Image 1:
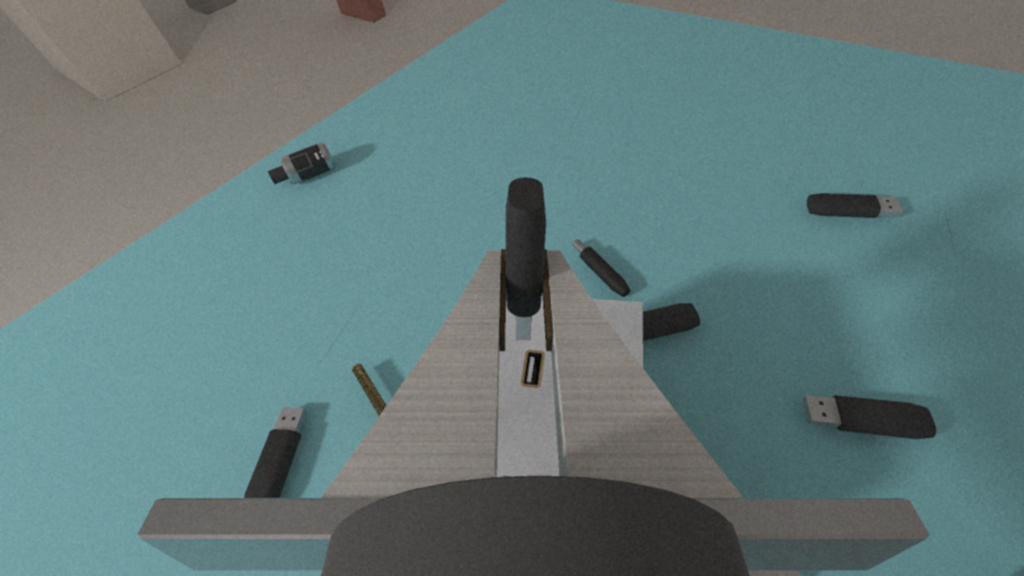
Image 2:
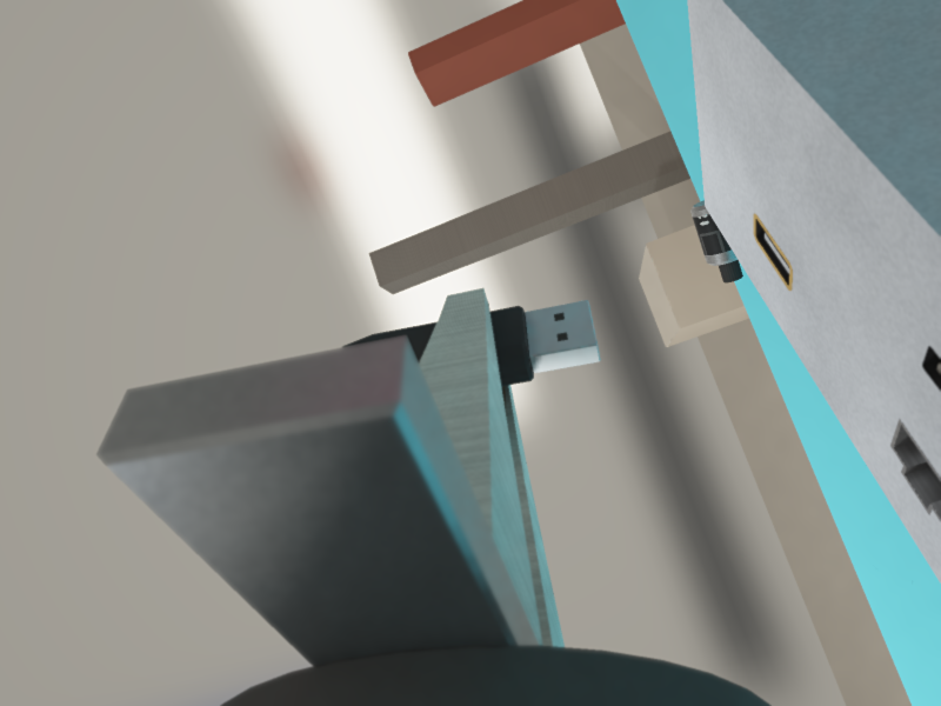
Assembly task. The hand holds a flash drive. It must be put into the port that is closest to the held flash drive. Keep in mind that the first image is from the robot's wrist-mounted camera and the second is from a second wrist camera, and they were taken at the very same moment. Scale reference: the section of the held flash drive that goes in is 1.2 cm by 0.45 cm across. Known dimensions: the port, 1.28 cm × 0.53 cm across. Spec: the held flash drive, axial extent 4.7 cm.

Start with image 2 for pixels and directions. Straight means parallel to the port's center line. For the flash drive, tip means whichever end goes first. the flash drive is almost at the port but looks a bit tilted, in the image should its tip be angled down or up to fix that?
its tip should be angled up.
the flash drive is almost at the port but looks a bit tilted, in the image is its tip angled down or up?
its tip is angled down.
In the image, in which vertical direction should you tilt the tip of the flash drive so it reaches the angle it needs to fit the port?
Up
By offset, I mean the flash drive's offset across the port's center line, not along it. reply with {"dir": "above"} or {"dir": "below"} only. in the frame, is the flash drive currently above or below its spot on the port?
{"dir": "below"}
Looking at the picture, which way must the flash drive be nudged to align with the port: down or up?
Up
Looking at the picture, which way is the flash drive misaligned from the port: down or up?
Down
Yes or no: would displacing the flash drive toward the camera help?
No
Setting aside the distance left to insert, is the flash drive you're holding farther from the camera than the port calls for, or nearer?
Nearer
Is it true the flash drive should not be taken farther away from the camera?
No
